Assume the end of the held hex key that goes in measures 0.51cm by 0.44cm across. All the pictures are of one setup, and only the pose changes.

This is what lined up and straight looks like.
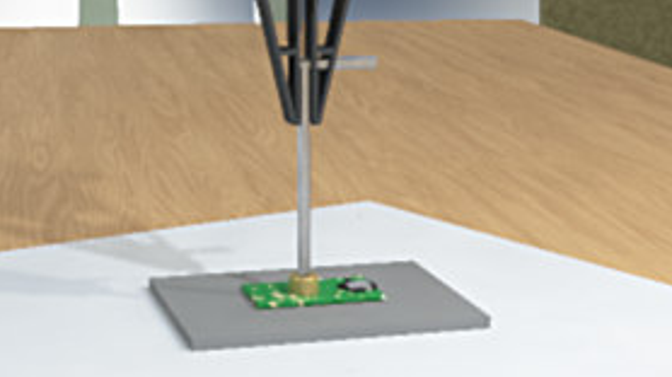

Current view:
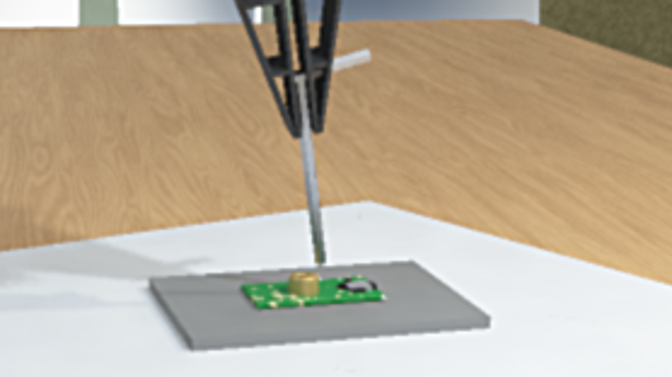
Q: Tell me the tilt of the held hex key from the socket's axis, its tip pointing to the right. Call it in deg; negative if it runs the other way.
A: 6
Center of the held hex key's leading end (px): [320, 262]
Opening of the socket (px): [303, 274]
